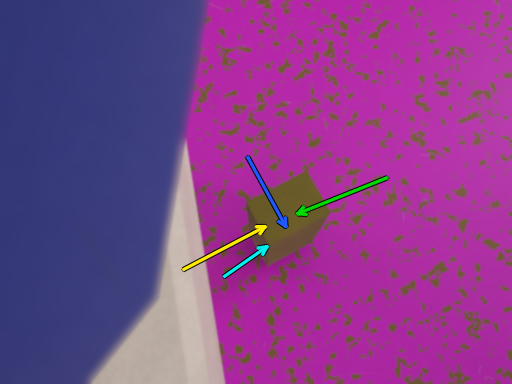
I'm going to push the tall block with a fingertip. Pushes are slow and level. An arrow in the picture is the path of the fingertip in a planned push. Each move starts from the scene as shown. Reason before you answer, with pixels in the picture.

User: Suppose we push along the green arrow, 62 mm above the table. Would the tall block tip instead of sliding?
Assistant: Center of mass: [284, 225]
Path: [386, 177] to [297, 213]
The push is 62 mm up, and the edge of the base is 15 mm past the center of mass.
Tipping takes table friction over about 0.2, and most tables have more.
Answer: Yes

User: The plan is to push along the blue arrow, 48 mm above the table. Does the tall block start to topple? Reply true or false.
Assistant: Center of mass: [284, 225]
Path: [247, 157] to [285, 226]
The push is 48 mm up, and the edge of the base is 10 mm past the center of mass.
Tipping takes table friction over about 0.2, and most tables have more.
Answer: true
